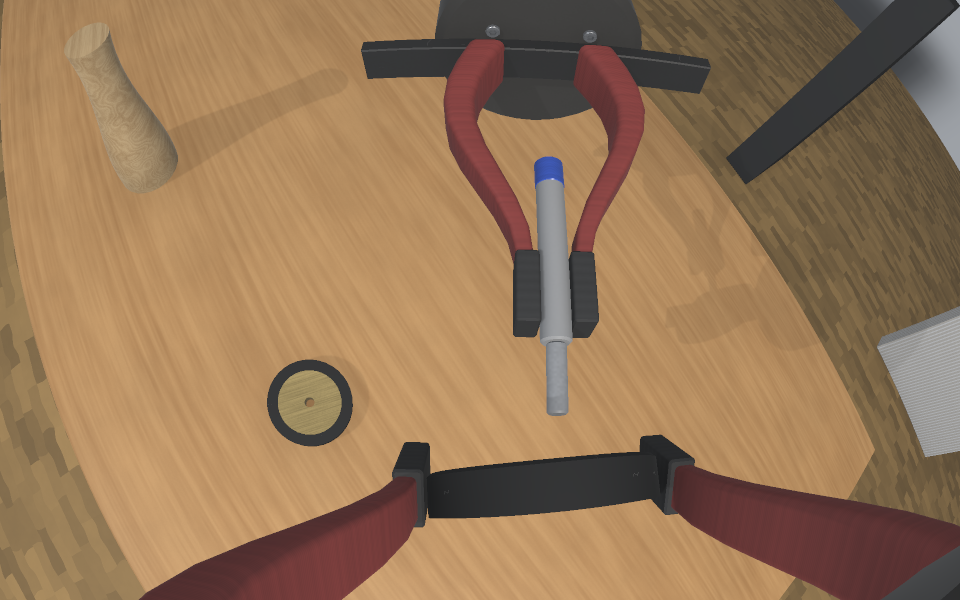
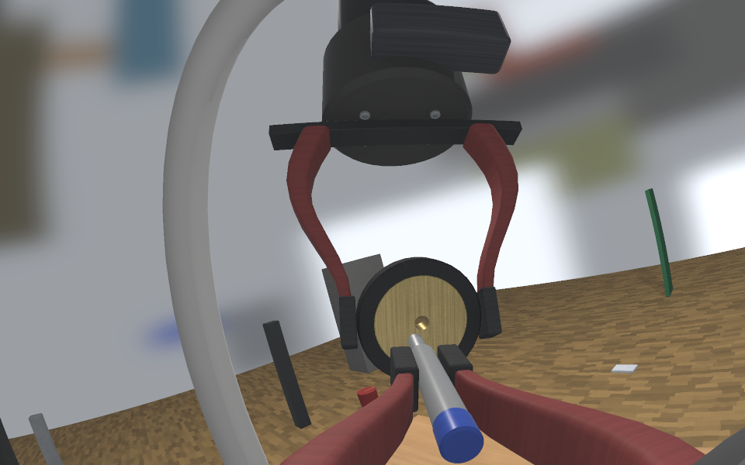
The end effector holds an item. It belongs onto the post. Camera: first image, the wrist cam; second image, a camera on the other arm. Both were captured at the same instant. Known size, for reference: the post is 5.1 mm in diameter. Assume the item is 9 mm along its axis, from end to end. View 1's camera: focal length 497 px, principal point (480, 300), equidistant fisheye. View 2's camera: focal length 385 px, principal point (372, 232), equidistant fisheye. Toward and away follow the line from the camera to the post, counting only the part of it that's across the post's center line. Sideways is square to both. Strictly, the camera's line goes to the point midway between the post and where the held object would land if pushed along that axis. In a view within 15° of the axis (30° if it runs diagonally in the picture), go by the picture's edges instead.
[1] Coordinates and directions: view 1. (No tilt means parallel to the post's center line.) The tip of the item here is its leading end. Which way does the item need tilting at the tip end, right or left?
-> Right
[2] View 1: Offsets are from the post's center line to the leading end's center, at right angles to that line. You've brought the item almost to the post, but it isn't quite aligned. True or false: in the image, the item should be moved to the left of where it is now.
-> False
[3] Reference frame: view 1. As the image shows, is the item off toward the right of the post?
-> No
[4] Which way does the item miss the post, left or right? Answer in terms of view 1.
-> left
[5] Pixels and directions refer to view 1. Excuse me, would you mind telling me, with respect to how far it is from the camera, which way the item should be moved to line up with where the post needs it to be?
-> Farther from the camera
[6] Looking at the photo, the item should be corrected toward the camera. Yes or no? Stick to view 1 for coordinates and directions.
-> No
